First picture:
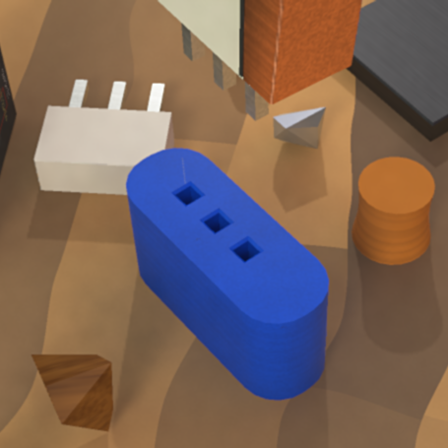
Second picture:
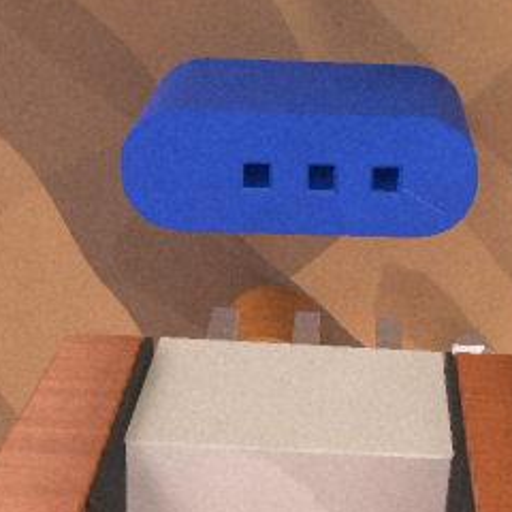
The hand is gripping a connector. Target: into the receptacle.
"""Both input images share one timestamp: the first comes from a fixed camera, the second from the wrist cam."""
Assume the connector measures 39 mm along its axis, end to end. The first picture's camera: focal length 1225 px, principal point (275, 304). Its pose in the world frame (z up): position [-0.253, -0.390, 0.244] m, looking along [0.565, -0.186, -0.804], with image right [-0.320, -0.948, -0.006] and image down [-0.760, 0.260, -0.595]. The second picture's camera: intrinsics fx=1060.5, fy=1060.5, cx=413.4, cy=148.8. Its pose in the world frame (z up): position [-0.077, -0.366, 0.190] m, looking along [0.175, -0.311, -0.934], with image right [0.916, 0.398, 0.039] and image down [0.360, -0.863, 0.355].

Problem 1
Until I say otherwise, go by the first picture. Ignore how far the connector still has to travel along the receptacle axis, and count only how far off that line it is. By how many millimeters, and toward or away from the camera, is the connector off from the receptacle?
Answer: 3 mm away from the camera.
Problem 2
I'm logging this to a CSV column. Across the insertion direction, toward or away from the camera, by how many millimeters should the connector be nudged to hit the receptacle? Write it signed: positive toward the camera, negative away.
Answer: 3
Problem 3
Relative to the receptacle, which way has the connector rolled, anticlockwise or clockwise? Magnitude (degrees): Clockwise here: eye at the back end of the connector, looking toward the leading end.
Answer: Clockwise, 2 degrees
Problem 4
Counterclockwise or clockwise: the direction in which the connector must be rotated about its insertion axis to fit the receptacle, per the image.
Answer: counterclockwise
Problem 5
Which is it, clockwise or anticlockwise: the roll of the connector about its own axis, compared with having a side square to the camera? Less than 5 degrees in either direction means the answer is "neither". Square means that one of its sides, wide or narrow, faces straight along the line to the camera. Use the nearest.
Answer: Anticlockwise
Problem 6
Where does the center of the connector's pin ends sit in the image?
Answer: (225, 83)
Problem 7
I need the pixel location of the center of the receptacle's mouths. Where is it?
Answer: (216, 221)
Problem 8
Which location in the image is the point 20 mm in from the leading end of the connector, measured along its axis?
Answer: (222, 13)
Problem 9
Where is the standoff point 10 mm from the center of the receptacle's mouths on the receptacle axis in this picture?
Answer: (215, 194)
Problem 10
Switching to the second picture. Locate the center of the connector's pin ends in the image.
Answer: (307, 322)
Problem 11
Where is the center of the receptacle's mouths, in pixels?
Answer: (320, 179)
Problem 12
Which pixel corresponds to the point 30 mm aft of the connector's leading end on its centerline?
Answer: (293, 448)
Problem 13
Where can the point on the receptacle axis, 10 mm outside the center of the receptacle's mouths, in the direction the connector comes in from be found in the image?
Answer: (318, 200)
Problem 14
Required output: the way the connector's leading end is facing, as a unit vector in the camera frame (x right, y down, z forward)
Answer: [-0.04, -0.36, 0.93]
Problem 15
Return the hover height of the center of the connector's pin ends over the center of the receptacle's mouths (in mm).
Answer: 44 mm
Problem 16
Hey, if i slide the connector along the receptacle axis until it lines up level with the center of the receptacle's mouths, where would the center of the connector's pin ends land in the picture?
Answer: (320, 203)
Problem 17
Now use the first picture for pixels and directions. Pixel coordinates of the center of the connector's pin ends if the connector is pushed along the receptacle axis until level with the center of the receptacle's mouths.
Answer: (231, 211)
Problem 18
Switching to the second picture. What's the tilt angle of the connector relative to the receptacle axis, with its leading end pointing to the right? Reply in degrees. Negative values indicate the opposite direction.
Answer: 0
